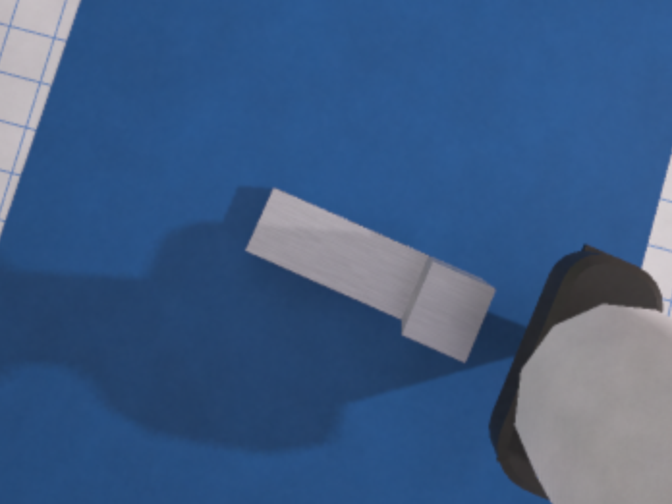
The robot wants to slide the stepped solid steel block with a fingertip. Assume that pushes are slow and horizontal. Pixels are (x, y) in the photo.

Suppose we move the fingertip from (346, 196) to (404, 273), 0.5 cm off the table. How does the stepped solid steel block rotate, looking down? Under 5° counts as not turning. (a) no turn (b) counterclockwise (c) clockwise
b
